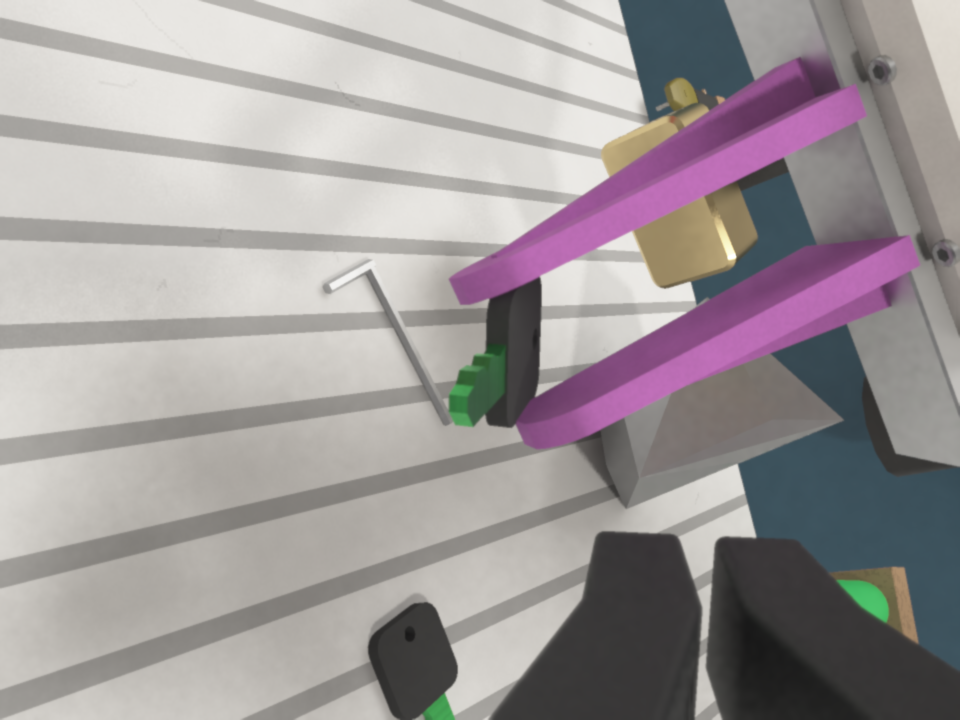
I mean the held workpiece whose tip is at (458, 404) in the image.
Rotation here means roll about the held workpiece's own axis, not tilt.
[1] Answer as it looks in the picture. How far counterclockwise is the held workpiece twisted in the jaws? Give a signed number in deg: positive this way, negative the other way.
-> -25.5

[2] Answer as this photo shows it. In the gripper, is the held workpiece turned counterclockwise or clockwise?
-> Clockwise
